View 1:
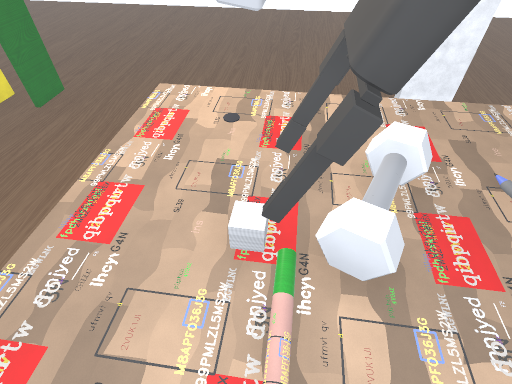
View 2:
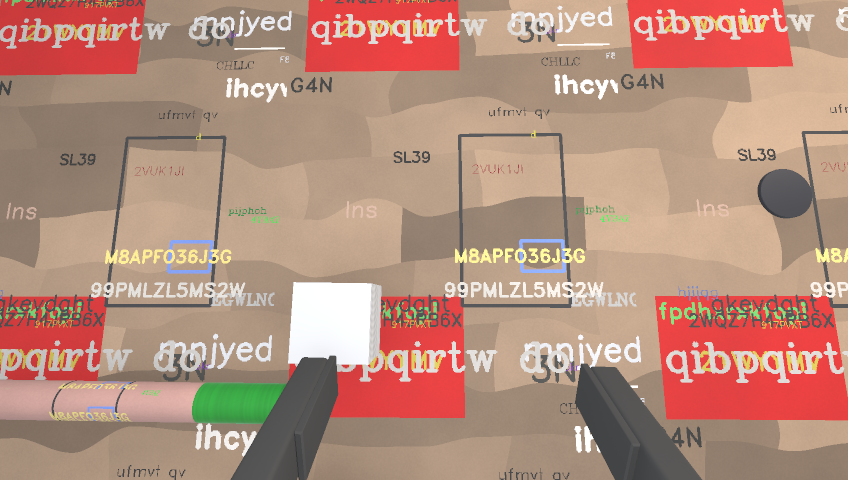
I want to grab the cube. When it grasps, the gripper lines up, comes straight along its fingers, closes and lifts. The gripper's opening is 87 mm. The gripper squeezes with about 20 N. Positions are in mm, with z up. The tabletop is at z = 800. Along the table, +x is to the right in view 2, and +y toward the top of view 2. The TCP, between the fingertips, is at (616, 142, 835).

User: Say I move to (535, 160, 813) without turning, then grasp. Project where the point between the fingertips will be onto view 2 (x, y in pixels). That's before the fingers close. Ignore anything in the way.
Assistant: (265, 323)

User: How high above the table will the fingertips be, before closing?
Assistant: 13 mm

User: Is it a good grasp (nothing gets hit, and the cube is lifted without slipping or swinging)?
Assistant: No.
